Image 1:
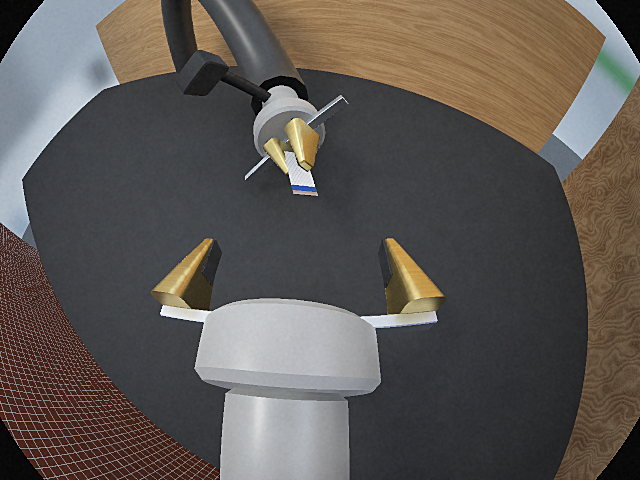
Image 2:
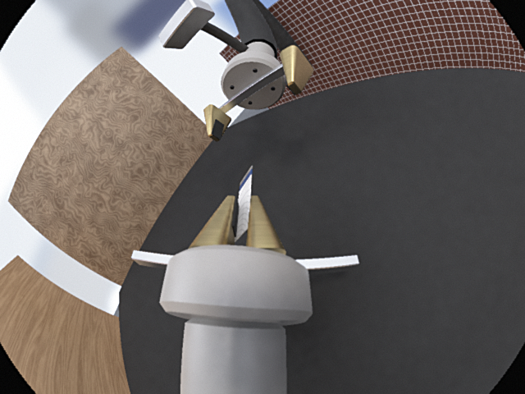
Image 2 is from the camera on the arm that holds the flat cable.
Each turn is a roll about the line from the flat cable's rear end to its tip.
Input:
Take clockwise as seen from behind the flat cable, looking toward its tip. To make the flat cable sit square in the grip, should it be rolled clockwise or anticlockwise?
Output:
anticlockwise
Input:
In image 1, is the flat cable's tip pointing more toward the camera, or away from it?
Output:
toward
